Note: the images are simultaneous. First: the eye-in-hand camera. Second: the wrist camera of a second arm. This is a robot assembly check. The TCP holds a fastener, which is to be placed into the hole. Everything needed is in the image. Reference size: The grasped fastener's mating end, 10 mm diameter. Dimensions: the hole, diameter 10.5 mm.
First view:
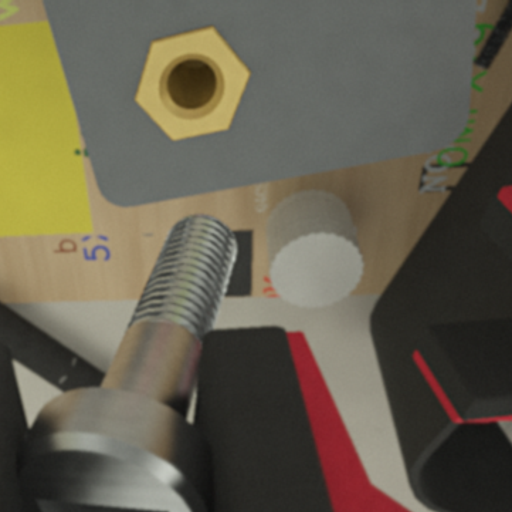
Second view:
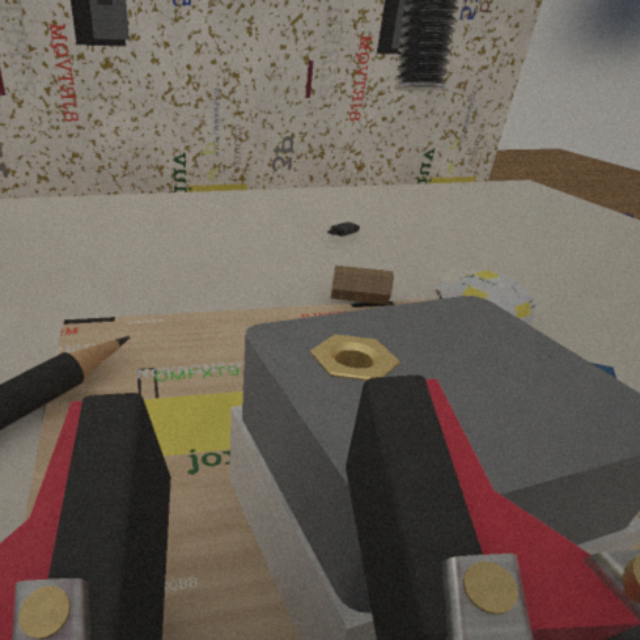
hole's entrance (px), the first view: x=191, y=87
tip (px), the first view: x=201, y=244
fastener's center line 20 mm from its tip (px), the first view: x=168, y=334
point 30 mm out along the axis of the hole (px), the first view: x=185, y=149
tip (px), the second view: x=419, y=89
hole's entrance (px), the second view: x=355, y=354
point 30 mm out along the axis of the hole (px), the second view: x=375, y=247
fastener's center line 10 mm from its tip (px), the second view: x=428, y=26
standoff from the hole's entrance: 62.7 mm
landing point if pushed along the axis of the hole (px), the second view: x=363, y=361
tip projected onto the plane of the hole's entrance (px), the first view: x=208, y=81
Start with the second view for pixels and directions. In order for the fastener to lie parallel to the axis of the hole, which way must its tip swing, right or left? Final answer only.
left
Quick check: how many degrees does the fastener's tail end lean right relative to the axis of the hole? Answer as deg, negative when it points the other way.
-4
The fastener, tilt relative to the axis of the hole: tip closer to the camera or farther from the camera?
closer
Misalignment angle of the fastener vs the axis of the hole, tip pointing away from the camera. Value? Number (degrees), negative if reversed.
-9
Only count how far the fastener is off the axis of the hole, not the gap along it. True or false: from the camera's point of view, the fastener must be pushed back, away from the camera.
True
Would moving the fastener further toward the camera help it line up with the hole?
No
